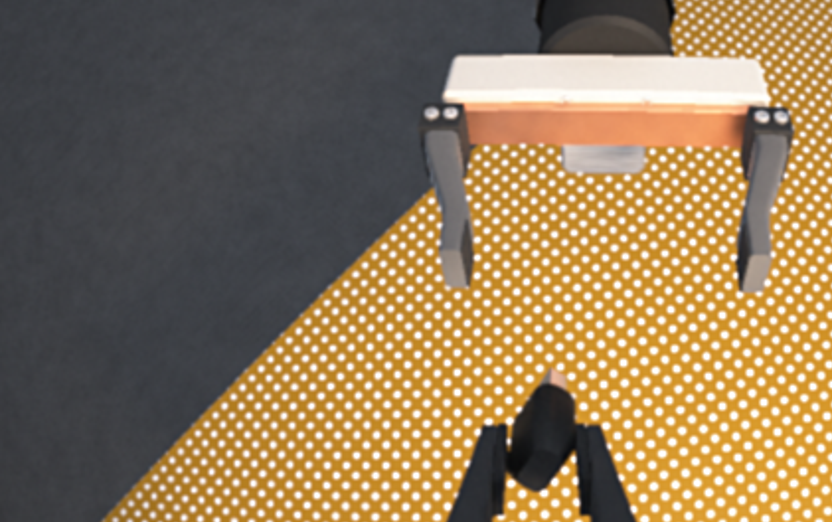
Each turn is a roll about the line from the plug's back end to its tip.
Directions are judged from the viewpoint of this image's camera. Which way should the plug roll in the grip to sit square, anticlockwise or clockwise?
Anticlockwise
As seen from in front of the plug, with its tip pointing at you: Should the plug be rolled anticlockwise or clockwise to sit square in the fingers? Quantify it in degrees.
31.3° clockwise
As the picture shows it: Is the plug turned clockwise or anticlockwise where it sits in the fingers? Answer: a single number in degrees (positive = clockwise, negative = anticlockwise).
31.3
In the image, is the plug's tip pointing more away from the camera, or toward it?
Away
